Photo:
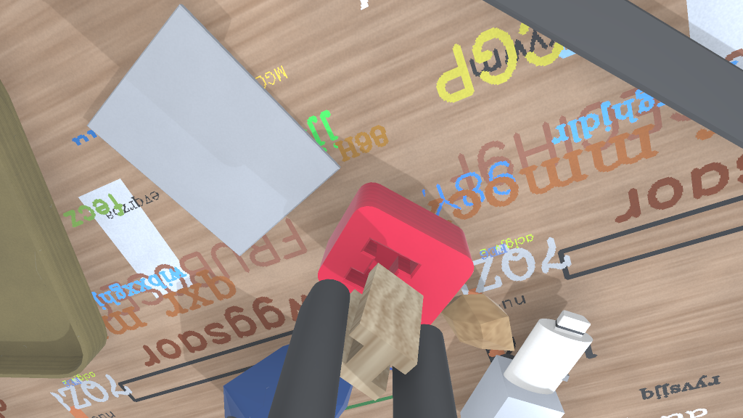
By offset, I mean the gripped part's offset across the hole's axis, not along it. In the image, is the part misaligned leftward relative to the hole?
No
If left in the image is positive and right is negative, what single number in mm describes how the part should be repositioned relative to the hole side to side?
+2 mm
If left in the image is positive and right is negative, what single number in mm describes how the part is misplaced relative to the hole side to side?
-2 mm
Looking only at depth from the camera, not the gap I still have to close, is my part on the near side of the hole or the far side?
It's on the far side.
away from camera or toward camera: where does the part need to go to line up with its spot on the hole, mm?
toward camera, 4 mm
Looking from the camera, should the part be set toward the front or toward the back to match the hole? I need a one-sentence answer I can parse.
It should be set toward the front.
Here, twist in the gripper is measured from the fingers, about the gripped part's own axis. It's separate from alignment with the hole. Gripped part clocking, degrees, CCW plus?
-7°
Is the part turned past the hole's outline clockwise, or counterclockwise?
clockwise
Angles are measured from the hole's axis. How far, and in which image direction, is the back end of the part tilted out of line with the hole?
6° to the left
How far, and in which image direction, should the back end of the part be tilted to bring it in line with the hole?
6° to the right
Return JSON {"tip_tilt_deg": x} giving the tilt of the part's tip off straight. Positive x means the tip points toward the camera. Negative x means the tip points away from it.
{"tip_tilt_deg": -2}
